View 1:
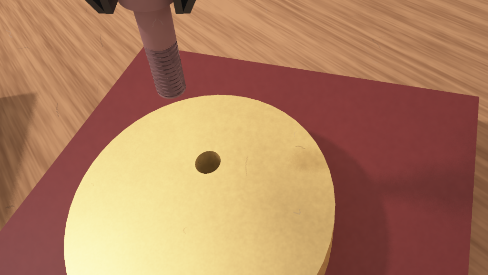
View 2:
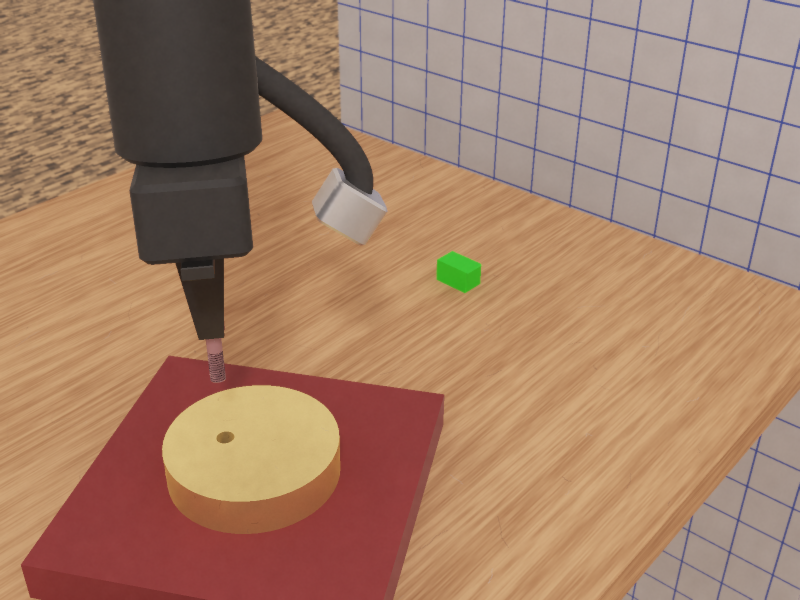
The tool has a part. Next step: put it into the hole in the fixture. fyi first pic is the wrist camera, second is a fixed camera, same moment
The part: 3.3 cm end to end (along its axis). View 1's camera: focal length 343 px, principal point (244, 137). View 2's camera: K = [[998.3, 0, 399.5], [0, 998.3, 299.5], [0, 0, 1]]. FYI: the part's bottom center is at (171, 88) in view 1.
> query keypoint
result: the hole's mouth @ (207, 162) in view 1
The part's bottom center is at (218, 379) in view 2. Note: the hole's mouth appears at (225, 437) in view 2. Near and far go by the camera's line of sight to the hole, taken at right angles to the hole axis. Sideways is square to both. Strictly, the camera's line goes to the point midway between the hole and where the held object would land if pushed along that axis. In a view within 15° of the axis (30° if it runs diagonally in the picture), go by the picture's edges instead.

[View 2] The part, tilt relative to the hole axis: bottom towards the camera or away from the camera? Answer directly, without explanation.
Towards
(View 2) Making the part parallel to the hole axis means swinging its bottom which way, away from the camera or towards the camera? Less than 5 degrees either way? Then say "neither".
Away
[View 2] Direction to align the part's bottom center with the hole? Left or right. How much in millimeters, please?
Right, 0.2 mm
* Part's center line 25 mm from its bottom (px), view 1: (151, 6)
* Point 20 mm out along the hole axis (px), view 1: (191, 129)
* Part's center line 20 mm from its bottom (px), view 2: (214, 343)
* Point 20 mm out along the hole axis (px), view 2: (221, 407)
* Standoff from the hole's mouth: 38.3 mm
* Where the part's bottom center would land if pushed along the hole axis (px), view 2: (225, 437)
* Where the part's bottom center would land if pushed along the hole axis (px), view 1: (207, 161)
